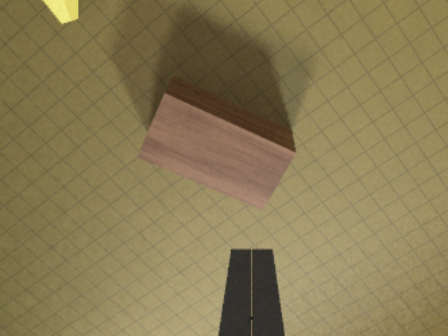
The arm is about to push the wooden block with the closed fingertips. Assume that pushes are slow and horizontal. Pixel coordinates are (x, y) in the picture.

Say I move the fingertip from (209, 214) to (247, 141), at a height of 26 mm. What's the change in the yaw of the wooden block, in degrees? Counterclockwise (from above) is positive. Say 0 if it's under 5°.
49
